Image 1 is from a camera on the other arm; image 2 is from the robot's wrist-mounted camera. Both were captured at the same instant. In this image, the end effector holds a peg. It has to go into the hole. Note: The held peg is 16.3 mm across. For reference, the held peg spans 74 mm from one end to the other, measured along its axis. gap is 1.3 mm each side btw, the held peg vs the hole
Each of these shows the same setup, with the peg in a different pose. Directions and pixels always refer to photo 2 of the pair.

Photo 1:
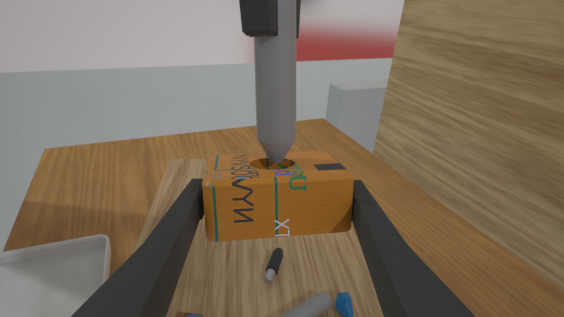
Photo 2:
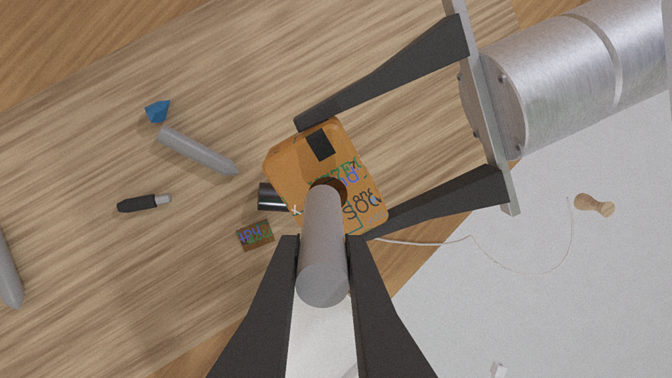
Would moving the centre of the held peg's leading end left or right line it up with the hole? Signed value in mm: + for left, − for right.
-2
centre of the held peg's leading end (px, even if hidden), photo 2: [322, 193]
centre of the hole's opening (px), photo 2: [327, 195]
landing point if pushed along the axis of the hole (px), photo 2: [322, 193]
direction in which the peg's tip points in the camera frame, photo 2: [-0.02, -0.37, 0.93]

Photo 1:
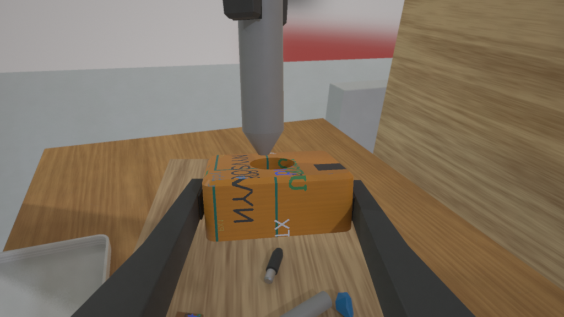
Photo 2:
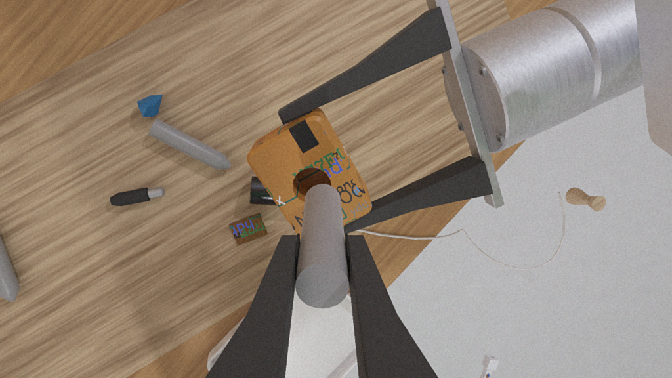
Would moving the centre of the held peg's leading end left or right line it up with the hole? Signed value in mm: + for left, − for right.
5
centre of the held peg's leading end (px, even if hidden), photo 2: [322, 192]
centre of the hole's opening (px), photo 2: [311, 186]
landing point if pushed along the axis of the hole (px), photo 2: [322, 188]
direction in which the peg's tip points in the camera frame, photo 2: [-0.02, -0.37, 0.93]
